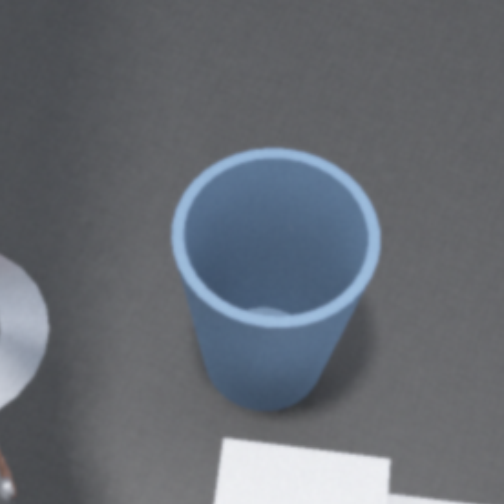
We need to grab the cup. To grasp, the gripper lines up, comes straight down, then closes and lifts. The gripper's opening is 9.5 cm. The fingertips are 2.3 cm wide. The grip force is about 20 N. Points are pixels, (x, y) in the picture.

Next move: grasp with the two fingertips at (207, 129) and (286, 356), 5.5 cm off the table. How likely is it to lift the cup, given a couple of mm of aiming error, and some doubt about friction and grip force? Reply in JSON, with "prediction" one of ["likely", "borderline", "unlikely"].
{"prediction": "unlikely"}
